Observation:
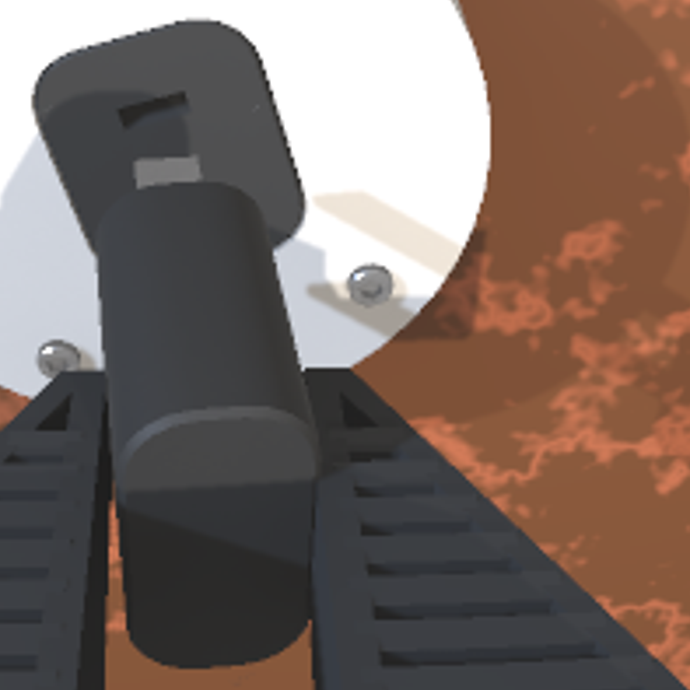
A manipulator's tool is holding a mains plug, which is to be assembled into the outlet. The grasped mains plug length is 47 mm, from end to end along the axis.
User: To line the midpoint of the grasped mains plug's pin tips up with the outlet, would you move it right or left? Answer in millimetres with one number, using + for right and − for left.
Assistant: +0.4

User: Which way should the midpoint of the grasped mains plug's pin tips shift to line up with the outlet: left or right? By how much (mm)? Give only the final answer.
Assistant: 0.4 mm right

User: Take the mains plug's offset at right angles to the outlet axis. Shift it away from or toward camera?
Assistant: Away

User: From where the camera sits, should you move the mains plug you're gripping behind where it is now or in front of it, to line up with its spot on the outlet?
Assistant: Behind

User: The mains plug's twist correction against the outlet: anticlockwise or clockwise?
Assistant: The twist correction is anticlockwise.

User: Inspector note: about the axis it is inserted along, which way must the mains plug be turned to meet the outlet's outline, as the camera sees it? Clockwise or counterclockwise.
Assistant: counterclockwise
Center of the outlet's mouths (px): (172, 158)
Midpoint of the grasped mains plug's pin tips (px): (167, 214)
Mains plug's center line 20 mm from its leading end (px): (186, 337)
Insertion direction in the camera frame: [-0.01, -0.60, 0.80]
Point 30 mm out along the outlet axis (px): (168, 327)
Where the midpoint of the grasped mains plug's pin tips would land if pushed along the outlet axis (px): (168, 148)
